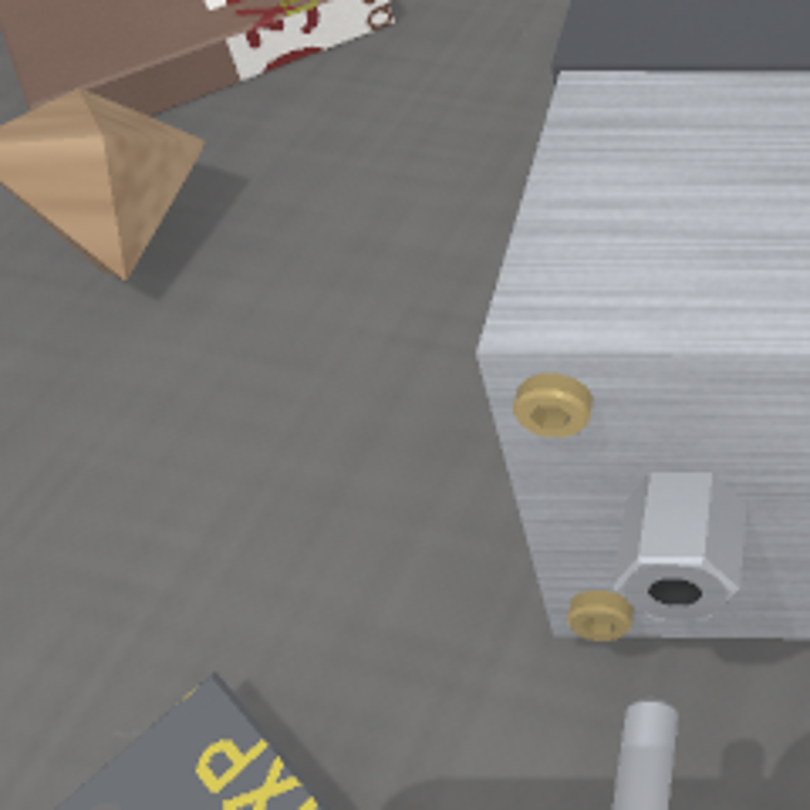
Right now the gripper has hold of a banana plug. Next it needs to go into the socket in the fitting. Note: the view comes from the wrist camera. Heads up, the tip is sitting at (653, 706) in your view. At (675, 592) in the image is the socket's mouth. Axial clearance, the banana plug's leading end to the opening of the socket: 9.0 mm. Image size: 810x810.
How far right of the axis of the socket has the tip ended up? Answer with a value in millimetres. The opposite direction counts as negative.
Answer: -0.7
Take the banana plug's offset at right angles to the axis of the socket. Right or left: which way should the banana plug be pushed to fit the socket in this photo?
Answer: It should be pushed to the right.
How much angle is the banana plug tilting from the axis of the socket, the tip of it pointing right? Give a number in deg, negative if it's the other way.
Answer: 0.0
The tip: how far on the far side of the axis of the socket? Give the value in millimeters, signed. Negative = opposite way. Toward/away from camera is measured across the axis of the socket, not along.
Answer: 0.4
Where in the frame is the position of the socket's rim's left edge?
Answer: (648, 589)
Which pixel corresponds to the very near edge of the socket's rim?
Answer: (677, 578)
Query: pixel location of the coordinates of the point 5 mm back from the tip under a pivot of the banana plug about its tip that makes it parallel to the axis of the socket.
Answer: (644, 776)
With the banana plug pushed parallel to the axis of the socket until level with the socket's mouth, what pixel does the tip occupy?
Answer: (666, 593)
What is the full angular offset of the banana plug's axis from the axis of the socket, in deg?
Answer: 0.0
